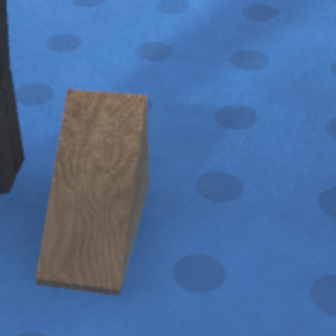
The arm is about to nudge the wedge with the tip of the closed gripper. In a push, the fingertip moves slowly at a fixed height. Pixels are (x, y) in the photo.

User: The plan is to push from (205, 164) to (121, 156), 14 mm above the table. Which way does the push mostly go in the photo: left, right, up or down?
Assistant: left

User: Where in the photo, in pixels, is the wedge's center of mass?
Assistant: (99, 186)

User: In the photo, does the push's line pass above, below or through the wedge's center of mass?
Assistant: Above it

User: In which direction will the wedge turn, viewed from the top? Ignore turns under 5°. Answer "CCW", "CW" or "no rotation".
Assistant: CCW
